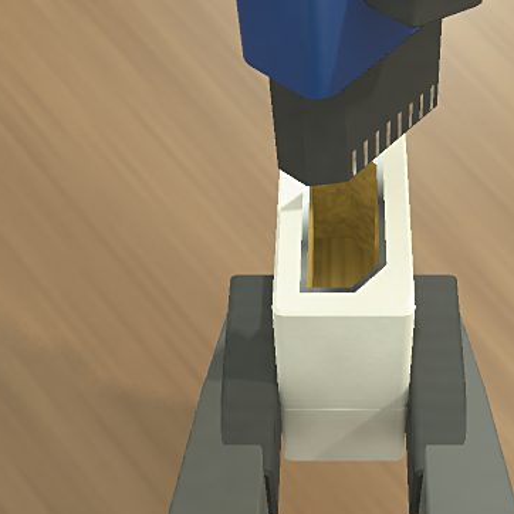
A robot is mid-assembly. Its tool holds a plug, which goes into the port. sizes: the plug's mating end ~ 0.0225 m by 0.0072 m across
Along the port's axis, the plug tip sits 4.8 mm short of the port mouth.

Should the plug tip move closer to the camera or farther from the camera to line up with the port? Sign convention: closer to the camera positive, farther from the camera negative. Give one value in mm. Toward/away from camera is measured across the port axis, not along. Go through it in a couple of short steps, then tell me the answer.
Tip at (369, 130), port at (343, 212)
Gap along the axis ≈ 4.8 mm
Pushed straight in, it lands at (368, 162)
Its miss has a component of 49.5 px farther from the camera
Scale that way ≈ 5.9 px/mm
Offset = 49.5 / 5.9 = 8.4 mm
So: 8.4

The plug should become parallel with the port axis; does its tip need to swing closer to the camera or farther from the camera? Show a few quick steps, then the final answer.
If it were straight, the plug would be seen about 51° from end-on
It's seen about 47° from end-on
Its tail end leans 51 - 47 = 4° closer to the camera, so its tip points farther from the camera
So: Closer

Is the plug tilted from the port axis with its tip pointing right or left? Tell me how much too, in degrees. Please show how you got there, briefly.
Tip at (369, 130)
10 mm back along its center line: (368, 59)
If it were straight, that would be at (370, 55)
The difference has a component of 2.3 px left
At about 9.42 px/mm, that's 2.3 / 9.42 = 0.2 mm
Its tail end leans asin(0.2 / 10) = 1° that way, so its tip points right
So: 1 degree right

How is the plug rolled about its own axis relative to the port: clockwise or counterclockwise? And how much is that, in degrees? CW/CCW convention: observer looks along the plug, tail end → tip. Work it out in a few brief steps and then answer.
Across its tip, its midline runs from (344, 116) to (393, 144)
Matched to the port, that would run from (337, 130) to (400, 129)
So it's rolled about 41° clockwise
So: 41 degrees clockwise

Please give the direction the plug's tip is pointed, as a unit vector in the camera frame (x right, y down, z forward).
[0.03, 0.58, 0.81]

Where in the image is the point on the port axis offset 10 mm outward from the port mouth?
(343, 142)

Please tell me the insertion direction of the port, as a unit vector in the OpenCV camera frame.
[0.00, 0.63, 0.77]

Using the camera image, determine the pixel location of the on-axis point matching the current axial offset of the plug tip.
(343, 179)
